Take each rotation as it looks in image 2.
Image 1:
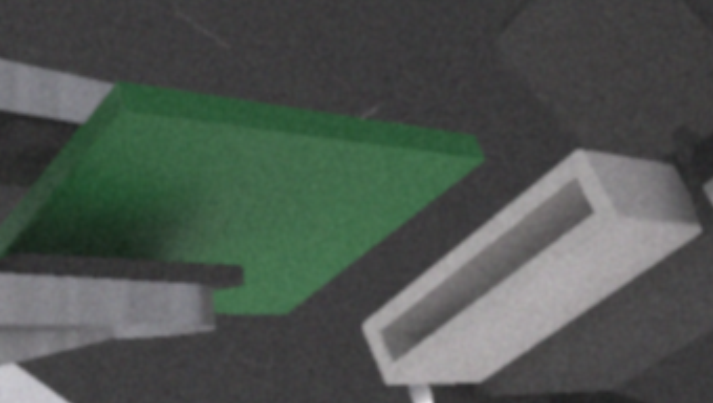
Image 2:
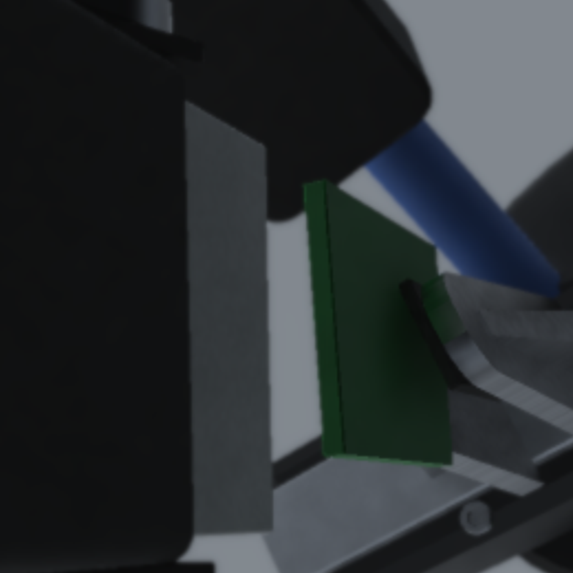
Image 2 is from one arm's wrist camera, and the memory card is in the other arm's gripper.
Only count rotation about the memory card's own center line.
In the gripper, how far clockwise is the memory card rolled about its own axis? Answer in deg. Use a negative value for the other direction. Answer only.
+22
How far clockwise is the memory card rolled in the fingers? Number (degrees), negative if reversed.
+22
